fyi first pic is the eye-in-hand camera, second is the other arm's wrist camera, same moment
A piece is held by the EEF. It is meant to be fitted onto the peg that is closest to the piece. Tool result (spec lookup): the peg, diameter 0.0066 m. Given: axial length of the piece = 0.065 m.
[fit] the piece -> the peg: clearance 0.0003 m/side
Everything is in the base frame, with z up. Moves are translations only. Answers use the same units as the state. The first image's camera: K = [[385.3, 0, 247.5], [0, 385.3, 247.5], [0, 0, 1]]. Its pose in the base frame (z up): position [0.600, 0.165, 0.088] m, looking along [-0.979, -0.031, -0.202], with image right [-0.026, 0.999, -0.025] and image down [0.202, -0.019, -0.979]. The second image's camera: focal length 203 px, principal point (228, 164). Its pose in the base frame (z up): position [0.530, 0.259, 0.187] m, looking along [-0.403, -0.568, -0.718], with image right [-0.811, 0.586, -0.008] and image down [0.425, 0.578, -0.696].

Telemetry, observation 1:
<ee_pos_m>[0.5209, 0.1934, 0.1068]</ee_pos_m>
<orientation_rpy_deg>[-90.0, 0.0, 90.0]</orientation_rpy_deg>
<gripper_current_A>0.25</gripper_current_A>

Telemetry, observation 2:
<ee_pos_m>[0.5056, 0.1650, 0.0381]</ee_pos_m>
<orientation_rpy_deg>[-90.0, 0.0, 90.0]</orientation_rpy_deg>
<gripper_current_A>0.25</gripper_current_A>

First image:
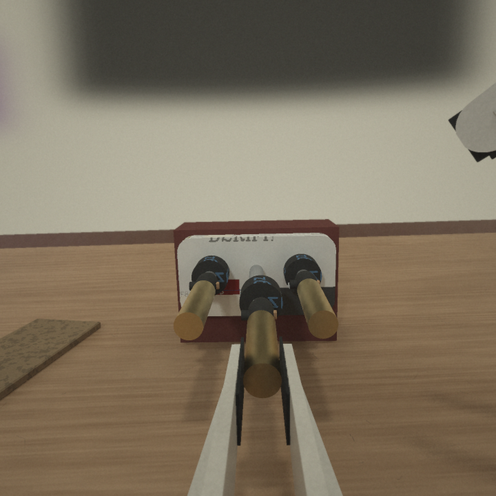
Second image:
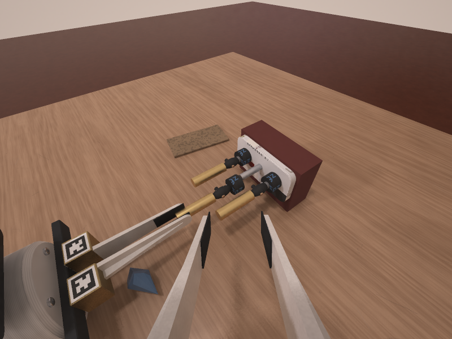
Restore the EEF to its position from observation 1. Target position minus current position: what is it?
[0.0153, 0.0284, 0.0687]

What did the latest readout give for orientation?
[-90.0, 0.0, 90.0]
